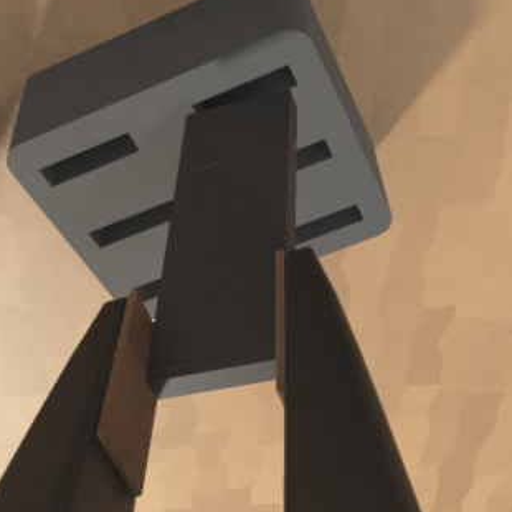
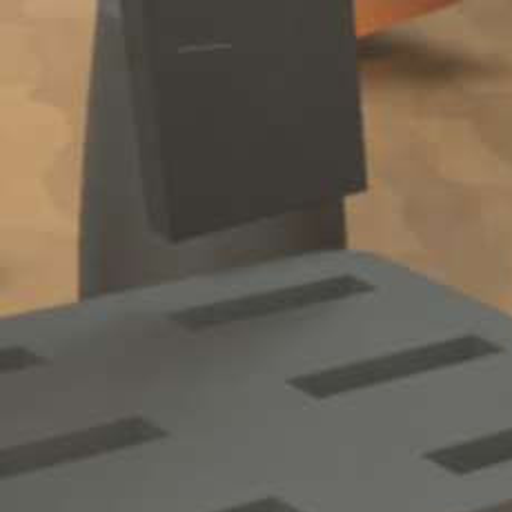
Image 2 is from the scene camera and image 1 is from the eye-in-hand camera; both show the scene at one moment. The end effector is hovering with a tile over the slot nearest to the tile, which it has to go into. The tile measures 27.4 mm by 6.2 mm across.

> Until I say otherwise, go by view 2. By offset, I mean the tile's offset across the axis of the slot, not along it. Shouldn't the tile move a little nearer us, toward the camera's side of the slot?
Yes
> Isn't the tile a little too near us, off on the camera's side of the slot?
No
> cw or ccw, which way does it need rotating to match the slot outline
ccw
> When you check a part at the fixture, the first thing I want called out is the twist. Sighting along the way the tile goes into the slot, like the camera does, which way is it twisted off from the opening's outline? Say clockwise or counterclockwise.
clockwise
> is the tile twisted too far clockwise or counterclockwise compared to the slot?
clockwise
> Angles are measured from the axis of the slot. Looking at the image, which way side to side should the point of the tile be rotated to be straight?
Left
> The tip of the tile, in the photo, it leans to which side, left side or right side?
right
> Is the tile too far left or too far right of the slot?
left
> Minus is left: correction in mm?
2 mm
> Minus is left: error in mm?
-2 mm
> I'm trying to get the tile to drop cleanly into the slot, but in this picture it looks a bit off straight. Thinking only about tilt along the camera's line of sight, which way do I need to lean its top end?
Away from the camera
